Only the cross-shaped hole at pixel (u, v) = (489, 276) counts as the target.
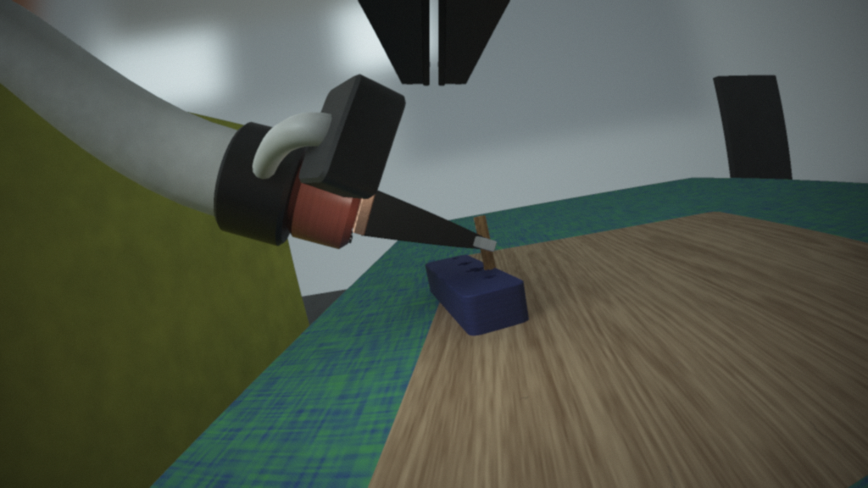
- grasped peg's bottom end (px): (490, 268)
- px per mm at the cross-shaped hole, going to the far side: 0.4
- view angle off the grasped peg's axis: 80°
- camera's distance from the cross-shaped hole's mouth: 27.3 cm
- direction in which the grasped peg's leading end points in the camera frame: [0.21, 0.97, 0.09]
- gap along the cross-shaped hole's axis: 2.4 mm
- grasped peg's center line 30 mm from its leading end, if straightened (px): (482, 226)
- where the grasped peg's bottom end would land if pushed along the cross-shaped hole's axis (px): (490, 272)
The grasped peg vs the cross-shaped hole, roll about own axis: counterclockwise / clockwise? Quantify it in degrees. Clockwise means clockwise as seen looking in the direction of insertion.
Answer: Hard to tell from this view: probably between 38° clockwise and 3° counterclockwise. I'd look again from closer, or from another side.
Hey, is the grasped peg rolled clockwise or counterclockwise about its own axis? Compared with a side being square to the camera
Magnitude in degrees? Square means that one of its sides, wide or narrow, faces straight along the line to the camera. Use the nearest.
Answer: Hard to tell from this view: somewhere between 8° clockwise and 33° counterclockwise. I'd look again from closer, or from another side.
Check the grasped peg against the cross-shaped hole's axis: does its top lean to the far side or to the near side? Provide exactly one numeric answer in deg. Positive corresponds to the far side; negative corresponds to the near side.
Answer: 3
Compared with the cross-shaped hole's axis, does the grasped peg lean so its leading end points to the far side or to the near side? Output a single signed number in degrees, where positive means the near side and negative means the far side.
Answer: 3
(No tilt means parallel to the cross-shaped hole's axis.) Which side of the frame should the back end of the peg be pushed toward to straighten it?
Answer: Right
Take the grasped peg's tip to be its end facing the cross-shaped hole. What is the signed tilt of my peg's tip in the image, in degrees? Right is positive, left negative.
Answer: 2°
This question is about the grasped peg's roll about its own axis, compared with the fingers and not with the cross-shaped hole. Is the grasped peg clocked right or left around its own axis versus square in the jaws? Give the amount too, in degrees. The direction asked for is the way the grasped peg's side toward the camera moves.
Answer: Can't tell exactly from this view: probably between 15° left and 26° right. I'd look again from closer, or from another side.
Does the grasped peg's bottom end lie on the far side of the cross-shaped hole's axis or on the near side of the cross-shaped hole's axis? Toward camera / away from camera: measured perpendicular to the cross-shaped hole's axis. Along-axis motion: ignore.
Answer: far side
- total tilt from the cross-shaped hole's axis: 3°
